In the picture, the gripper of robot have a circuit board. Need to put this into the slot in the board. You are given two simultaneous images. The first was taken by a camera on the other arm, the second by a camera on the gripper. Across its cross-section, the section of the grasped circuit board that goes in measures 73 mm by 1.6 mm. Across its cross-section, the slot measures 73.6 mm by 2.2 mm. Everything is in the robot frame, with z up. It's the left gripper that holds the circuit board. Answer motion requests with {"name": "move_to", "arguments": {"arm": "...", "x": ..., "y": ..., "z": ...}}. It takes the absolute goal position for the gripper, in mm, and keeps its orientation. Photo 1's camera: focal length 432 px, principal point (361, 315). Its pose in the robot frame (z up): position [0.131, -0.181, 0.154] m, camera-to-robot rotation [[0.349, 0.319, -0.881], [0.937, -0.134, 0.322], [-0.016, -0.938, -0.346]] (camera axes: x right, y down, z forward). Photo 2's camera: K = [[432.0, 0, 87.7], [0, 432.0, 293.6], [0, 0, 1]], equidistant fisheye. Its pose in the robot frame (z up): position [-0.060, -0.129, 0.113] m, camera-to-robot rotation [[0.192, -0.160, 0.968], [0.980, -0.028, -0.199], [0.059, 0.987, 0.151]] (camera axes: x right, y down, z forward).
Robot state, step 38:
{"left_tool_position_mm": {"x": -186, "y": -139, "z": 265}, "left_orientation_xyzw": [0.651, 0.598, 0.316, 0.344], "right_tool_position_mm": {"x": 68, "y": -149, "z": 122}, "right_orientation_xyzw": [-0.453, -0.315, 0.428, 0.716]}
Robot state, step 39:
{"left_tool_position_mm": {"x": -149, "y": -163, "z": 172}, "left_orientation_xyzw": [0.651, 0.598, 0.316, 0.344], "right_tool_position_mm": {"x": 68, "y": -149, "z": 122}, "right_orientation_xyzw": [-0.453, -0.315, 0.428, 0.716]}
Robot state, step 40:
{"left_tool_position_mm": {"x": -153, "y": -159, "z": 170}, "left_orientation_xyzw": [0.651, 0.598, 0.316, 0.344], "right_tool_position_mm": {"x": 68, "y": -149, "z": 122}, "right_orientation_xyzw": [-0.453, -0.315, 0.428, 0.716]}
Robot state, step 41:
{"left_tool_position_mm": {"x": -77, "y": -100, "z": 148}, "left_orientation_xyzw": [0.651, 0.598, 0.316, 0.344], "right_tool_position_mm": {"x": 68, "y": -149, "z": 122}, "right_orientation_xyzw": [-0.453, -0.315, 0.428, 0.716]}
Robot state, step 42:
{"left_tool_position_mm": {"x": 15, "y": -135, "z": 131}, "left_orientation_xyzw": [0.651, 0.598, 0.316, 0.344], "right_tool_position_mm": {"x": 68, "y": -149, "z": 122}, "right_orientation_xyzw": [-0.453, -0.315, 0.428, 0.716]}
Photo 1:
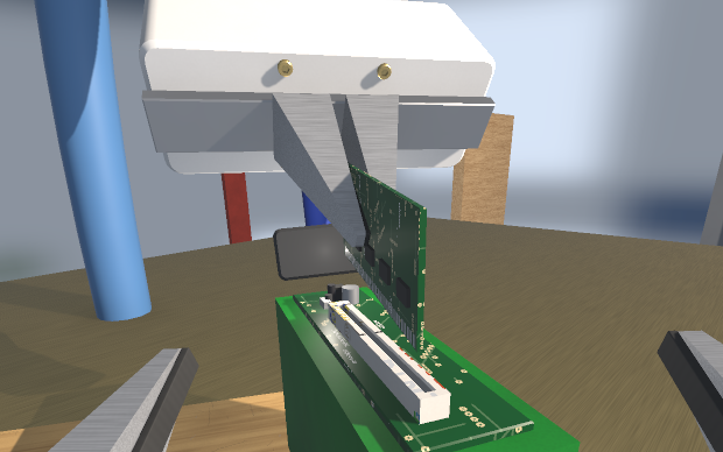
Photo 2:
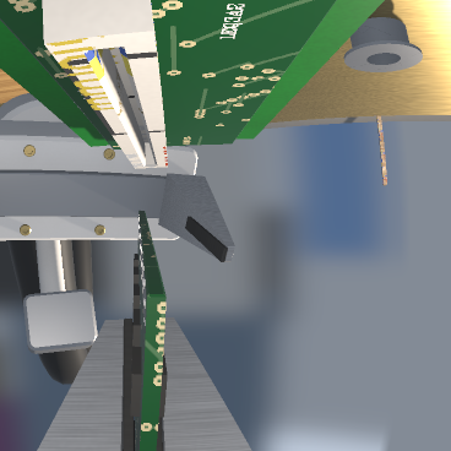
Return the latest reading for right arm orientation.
[-0.453, -0.315, 0.428, 0.716]
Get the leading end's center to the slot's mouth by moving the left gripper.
{"name": "move_to", "arguments": {"arm": "left", "x": 15, "y": -135, "z": 115}}
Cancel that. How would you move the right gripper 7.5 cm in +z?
{"name": "move_to", "arguments": {"arm": "right", "x": 68, "y": -149, "z": 197}}
